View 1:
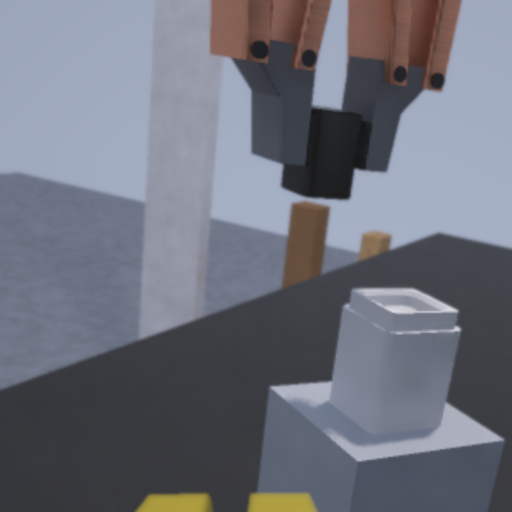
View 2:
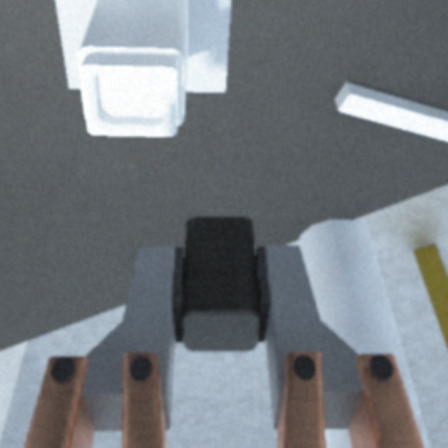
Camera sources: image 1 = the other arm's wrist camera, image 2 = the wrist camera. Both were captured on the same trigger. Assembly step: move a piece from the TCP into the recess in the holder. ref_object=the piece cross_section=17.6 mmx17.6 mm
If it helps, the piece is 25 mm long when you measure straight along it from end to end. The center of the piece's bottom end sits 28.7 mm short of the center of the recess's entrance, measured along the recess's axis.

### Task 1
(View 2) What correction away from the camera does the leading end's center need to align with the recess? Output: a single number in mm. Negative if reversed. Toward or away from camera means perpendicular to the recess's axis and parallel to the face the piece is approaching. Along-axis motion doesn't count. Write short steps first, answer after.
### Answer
View 2: leading end at [219, 236], recess at [130, 102]
View 1: leading end at [315, 193], recess at [404, 300]
Let g be the gap along the axis, d the offset away from view 2's camera, and s the offset to the right in view 2
s ≈ 27.3 mm
In view 2 it looks 31.1 mm out along the axis: 0.68 g + 0.73 d - 0.1 s = 31.1
In view 1 it looks 28.0 mm out along the axis: 0.97 g + 0.2 d - 0.14 s = 28.0
Solving: g = 28.8 mm, d = 19.5 mm
Answer: -19.5
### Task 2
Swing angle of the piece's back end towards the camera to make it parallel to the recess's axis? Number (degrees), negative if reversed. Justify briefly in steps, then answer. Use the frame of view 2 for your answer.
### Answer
Leading end at [219, 236]
20 mm back along its center line: [220, 310]
If it were straight, that would be at [220, 310]
The difference has a component of 0.2 px closer to the camera
At about 2.24 px/mm, that's 0.2 / 2.24 = 0.1 mm
Its back end leans asin(0.1 / 20) = 0° that way
Answer: 0
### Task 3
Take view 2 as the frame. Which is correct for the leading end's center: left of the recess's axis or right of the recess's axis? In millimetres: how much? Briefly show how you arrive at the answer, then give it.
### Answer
Leading end at [219, 236], recess at [130, 102]
Gap along the axis ≈ 28.7 mm
Pushed straight in, it lands at [218, 155]
Its miss has a component of 91.0 px right
Scale that way ≈ 3.34 px/mm
Offset = 91.0 / 3.34 = 27.2 mm
Answer: 27.2 mm right
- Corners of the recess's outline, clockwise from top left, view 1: [361, 291], [411, 291], [448, 309], [396, 310]
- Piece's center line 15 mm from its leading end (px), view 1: [321, 144]
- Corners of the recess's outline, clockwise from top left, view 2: [90, 73], [166, 75], [167, 129], [97, 127]
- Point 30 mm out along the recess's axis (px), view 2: [115, 186]
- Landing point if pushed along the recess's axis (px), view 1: [303, 282]
